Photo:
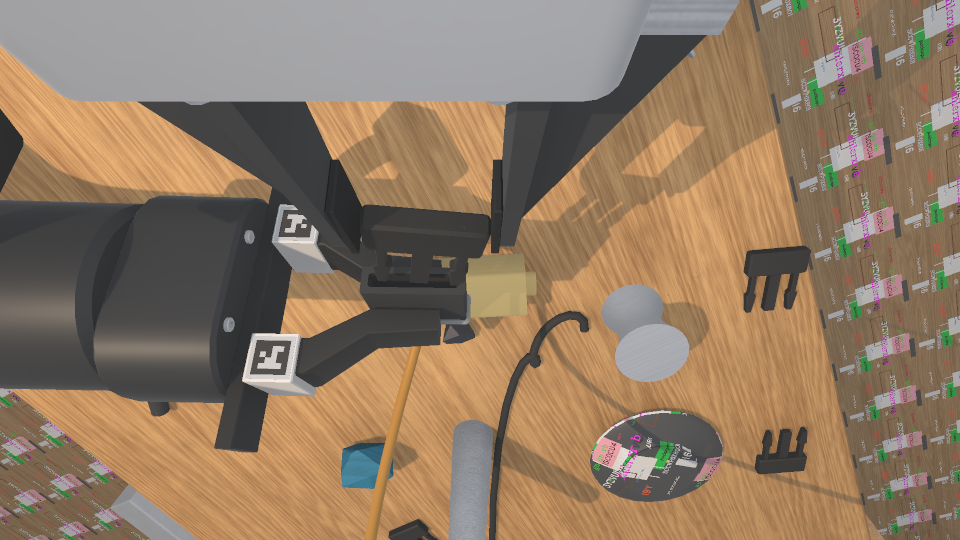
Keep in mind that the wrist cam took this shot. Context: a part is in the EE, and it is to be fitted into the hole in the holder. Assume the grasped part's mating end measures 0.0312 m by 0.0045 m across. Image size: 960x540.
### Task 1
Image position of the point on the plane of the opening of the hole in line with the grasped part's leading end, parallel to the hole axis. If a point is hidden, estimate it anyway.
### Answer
[419, 280]
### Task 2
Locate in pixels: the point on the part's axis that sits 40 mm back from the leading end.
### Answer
[426, 224]
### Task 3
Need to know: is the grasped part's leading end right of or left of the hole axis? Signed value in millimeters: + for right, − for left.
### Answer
2
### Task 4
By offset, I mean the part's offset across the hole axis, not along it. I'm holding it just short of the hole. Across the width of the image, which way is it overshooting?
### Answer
To the right.
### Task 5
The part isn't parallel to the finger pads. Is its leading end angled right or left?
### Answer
left
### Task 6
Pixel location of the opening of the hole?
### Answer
[412, 280]
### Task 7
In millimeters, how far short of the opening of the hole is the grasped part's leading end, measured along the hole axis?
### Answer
3 mm
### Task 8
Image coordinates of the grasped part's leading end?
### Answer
[419, 277]
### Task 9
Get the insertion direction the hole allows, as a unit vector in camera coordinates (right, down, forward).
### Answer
[0.00, 0.40, 0.92]
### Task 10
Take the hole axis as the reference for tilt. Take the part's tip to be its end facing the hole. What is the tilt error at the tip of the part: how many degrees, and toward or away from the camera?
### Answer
4.7° away from the camera
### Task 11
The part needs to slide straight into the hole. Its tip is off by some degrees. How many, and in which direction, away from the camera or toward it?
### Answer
4.7 degrees, away from the camera.
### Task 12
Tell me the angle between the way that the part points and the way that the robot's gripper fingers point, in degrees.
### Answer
10.0°
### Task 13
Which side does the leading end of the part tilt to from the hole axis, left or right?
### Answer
left
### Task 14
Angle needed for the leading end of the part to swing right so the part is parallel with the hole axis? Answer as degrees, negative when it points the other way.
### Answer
8.5
